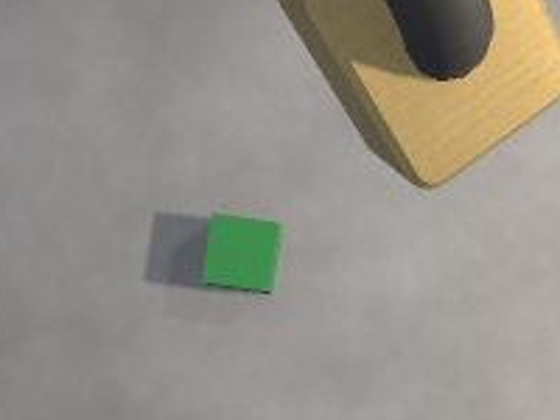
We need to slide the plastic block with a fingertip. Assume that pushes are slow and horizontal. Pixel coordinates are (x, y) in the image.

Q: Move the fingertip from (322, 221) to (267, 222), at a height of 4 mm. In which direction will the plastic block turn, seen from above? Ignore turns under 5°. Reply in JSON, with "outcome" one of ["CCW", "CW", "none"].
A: {"outcome": "CCW"}
